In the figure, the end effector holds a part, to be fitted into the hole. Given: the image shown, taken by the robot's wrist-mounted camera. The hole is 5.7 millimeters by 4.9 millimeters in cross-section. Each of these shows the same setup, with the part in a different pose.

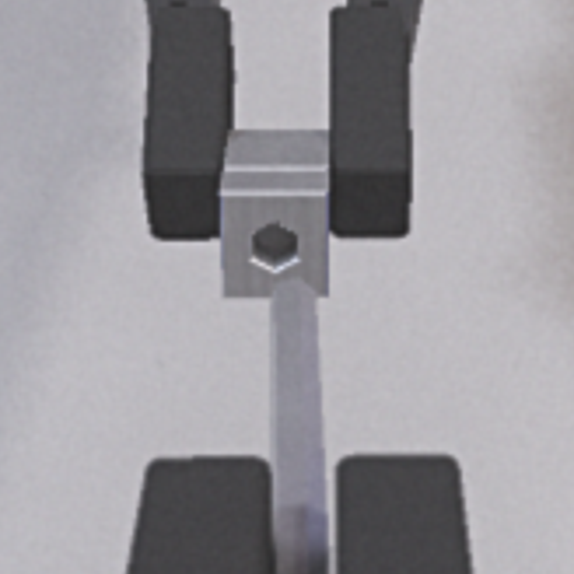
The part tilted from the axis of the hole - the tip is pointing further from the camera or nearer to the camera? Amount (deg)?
0.0°
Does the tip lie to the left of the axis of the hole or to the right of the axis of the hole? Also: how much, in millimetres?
2.3 mm right
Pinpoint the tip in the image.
[293, 297]
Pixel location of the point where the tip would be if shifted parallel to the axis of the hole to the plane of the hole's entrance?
[296, 230]

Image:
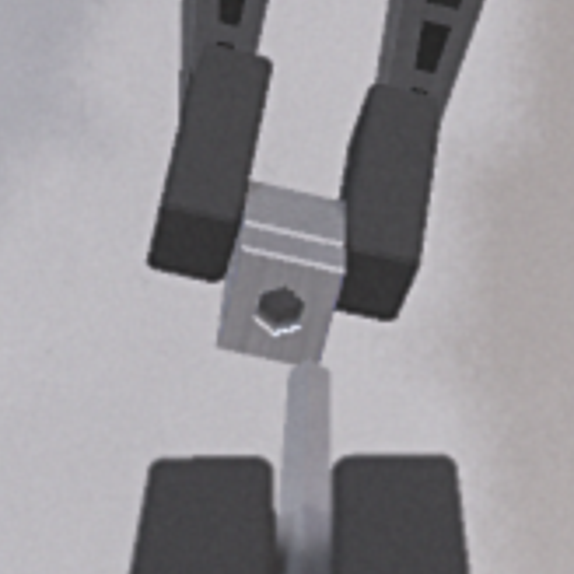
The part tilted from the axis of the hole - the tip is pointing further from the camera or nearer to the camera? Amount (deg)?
10.1° further
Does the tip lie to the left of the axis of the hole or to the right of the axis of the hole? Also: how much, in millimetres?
3.5 mm right
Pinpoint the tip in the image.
[309, 381]
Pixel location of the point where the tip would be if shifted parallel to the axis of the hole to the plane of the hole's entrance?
[311, 305]

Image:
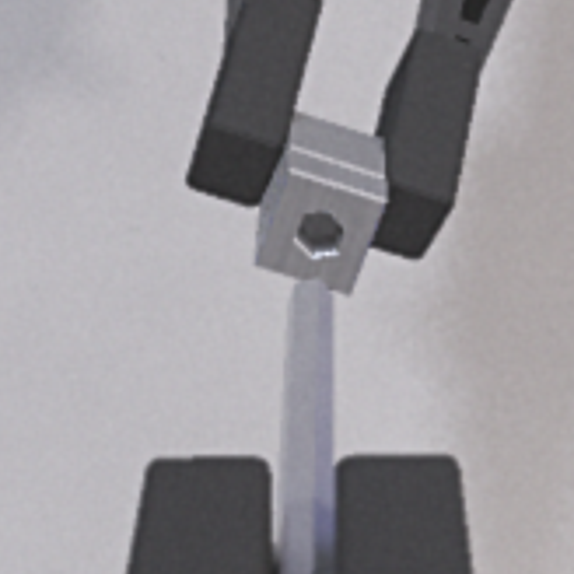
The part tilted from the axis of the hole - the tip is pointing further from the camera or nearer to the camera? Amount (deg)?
0.0°
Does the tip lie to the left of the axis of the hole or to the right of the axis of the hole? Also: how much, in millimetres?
0.8 mm left
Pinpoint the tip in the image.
[311, 298]
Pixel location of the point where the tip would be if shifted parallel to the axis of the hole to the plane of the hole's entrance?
[313, 206]

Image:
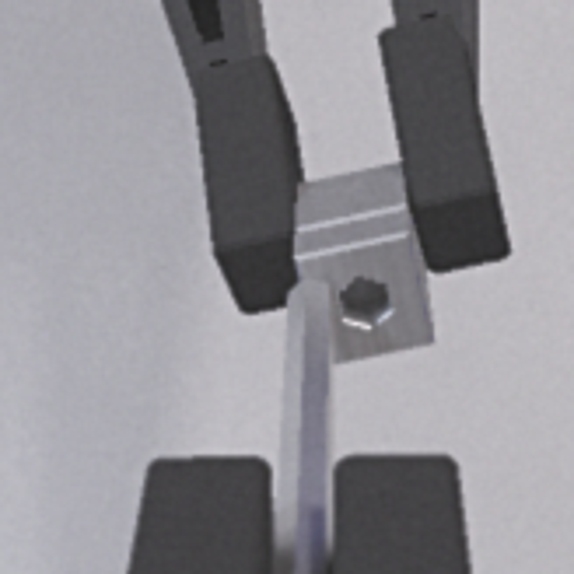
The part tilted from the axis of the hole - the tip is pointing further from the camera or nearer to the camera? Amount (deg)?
0.0°
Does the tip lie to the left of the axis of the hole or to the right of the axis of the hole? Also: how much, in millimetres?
5.4 mm left
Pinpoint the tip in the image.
[311, 298]
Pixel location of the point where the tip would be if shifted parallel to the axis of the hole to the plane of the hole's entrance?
[311, 296]

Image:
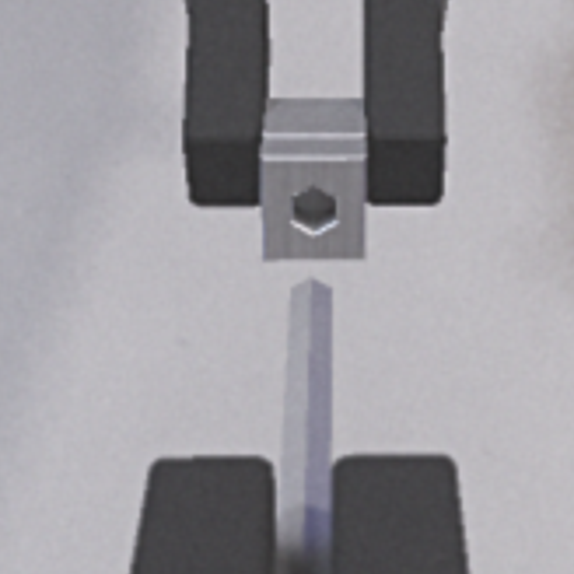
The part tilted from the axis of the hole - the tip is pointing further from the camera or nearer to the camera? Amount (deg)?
0.0°
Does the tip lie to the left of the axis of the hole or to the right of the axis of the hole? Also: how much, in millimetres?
0.0 mm
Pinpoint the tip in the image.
[311, 298]
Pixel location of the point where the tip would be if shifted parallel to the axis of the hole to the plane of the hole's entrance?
[314, 210]

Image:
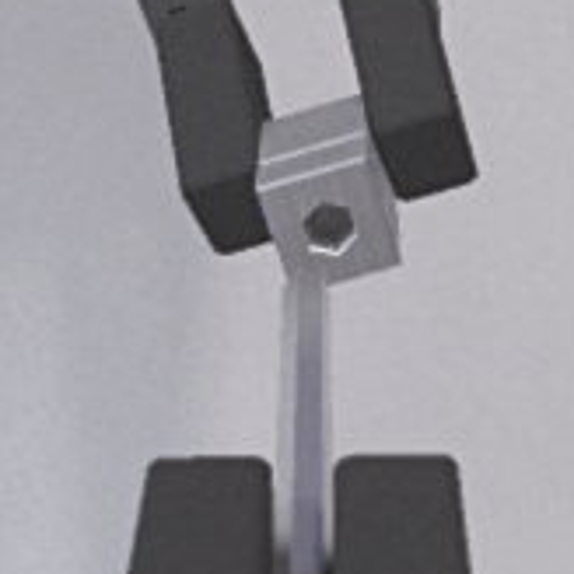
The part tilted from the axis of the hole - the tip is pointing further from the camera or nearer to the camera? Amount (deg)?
1.0° nearer
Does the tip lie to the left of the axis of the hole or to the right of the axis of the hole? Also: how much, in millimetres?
2.2 mm left
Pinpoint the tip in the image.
[306, 290]
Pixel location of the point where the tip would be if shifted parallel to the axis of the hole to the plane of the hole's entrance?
[307, 270]

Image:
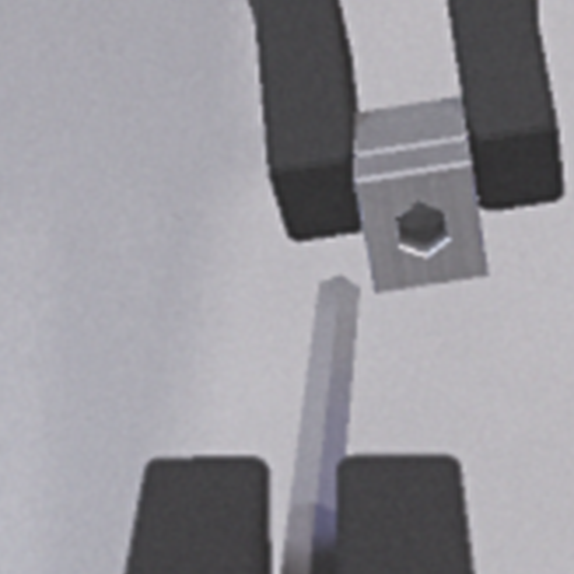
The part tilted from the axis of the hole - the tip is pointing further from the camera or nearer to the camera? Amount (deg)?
0.2° nearer
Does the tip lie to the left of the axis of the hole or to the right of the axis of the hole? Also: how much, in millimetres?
8.6 mm left
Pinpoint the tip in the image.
[338, 295]
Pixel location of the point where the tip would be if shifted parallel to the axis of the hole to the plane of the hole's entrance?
[338, 288]

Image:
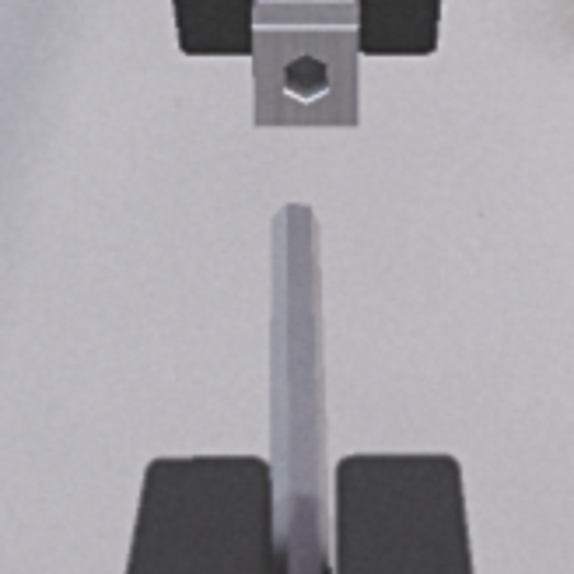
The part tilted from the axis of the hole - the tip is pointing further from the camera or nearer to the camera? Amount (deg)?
0.0°
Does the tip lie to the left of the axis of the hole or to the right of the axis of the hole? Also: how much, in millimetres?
0.7 mm left
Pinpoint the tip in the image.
[295, 220]
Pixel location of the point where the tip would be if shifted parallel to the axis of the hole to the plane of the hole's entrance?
[299, 90]
